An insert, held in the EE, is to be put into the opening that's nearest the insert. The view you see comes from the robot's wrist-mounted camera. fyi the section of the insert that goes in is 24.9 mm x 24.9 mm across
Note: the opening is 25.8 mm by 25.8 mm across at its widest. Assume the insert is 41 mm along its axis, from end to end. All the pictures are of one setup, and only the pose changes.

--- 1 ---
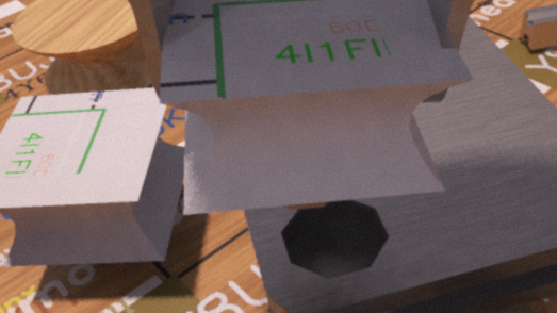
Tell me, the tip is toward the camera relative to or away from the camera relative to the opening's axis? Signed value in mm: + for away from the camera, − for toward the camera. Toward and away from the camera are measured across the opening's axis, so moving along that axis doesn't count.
-1.8
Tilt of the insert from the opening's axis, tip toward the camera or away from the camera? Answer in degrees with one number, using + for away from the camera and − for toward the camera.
0
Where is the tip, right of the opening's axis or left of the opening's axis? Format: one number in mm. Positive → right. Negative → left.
-6.8

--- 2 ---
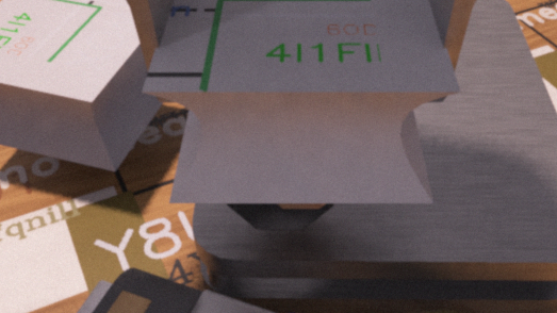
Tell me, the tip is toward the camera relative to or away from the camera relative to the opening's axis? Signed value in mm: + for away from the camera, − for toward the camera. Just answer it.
-6.8
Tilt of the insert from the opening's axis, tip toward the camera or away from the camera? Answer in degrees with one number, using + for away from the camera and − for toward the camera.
-3
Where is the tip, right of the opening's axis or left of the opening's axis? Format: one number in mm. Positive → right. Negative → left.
5.0

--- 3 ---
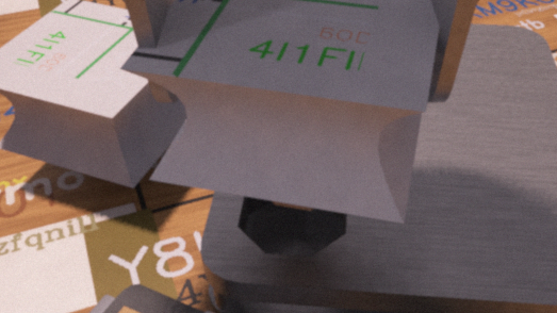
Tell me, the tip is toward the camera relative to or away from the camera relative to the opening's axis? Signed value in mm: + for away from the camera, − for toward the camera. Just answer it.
-1.0
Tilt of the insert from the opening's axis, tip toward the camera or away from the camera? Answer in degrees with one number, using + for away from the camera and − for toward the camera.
0
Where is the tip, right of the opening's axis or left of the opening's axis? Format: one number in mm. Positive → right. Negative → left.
2.2

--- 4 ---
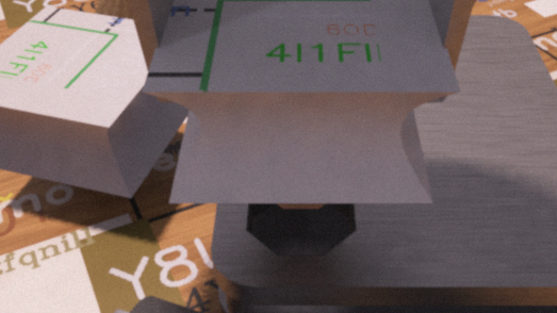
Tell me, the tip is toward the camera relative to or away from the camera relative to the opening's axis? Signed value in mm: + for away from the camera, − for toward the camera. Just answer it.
0.0
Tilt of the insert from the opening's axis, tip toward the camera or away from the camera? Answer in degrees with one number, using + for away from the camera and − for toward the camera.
0
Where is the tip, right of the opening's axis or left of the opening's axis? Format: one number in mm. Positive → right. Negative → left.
0.0

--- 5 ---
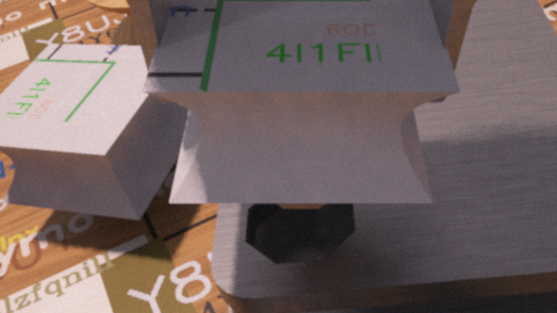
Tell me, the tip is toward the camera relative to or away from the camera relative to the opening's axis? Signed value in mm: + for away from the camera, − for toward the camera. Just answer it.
1.9
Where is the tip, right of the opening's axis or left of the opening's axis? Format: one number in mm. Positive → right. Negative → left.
2.5

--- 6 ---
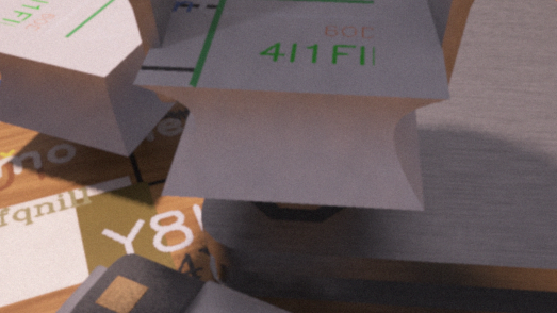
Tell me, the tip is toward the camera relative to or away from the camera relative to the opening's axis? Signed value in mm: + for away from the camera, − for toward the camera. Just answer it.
0.1
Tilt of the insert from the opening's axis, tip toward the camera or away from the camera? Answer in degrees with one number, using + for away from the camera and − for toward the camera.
0
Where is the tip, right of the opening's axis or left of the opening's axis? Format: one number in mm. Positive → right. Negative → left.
0.1

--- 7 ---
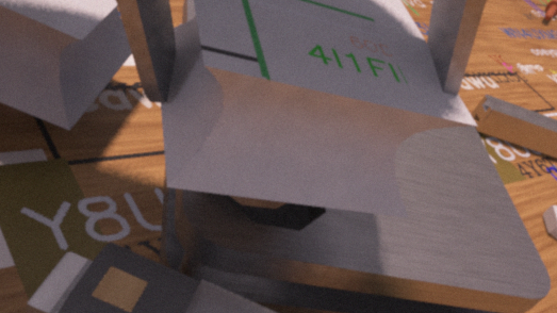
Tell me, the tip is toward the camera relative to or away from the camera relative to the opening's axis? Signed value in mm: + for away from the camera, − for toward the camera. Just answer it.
-3.5
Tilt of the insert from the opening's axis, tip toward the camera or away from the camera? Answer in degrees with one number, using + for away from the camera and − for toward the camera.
0
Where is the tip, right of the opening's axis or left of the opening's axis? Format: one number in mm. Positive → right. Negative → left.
-5.2

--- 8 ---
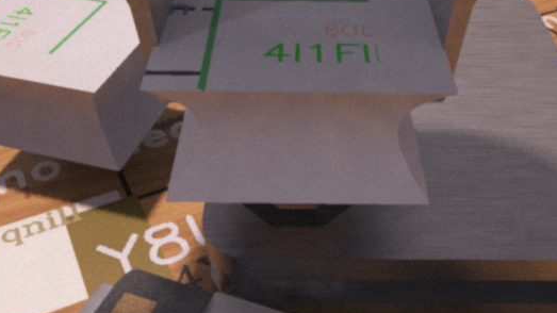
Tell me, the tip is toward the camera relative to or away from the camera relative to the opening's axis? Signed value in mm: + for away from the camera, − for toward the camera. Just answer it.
0.1
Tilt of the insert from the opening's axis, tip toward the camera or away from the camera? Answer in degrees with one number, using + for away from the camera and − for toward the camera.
0
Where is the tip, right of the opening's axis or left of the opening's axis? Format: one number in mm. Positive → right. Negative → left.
0.0
